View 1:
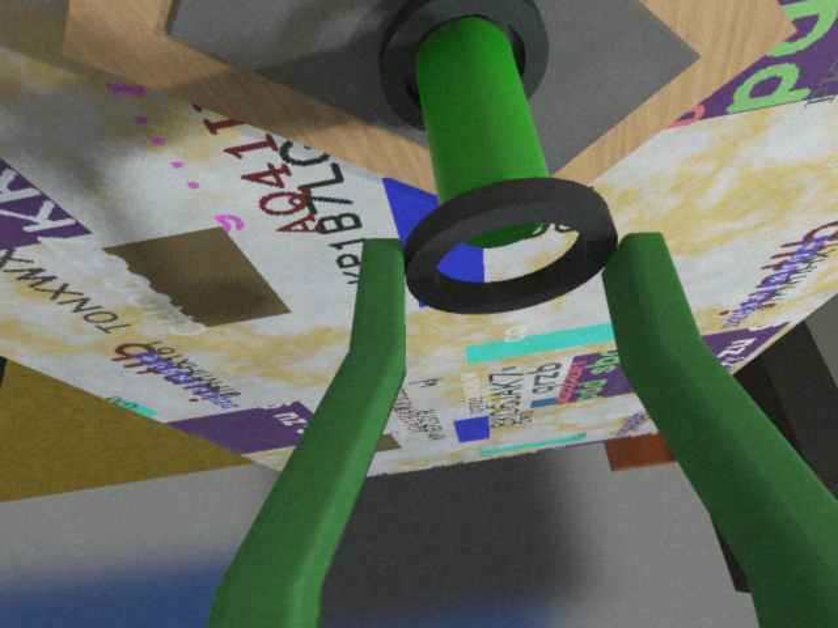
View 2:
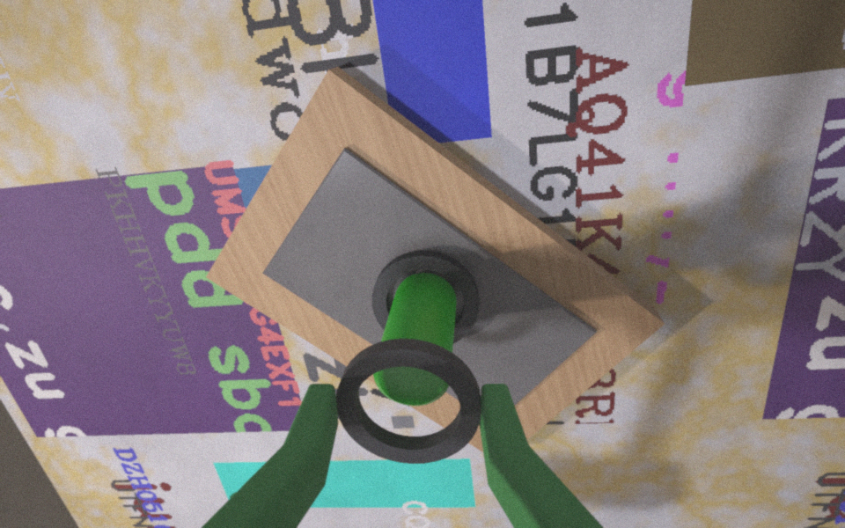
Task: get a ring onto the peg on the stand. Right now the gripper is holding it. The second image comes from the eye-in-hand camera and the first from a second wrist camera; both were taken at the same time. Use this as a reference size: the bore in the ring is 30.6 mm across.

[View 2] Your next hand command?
It's lined up and straight, so slide it straight on.
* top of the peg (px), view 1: (499, 221)
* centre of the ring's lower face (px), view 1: (504, 244)
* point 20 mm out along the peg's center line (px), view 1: (519, 305)
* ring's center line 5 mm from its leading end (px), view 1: (509, 265)
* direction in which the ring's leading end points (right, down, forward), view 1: [-0.12, -0.90, 0.43]
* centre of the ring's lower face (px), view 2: (409, 397)
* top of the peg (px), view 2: (410, 379)
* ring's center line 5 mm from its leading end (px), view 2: (407, 408)
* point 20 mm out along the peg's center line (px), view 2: (401, 426)
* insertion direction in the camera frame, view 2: [0.10, -0.43, 0.90]
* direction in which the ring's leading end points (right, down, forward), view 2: [0.10, -0.43, 0.90]
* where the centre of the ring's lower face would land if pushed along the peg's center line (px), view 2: (412, 382)
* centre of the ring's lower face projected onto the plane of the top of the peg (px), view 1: (498, 218)
